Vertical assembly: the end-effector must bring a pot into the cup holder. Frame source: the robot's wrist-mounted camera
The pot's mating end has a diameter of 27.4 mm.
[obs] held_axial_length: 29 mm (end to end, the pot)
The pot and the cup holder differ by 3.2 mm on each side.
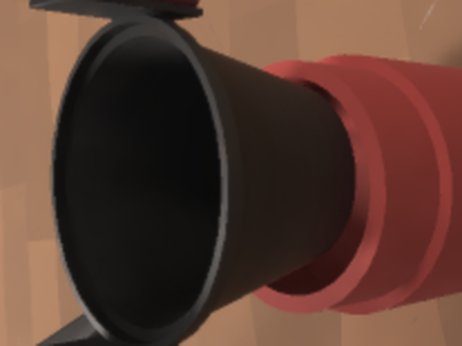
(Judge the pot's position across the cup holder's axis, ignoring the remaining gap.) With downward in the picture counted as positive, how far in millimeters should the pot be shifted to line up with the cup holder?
+1.7 mm
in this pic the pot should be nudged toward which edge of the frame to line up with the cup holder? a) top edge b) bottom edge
b
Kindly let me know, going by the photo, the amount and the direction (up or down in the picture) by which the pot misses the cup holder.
Up, 1.7 mm
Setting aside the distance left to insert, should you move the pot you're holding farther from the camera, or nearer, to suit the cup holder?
Farther
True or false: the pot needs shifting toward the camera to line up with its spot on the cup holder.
False
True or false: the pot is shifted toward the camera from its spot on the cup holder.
True
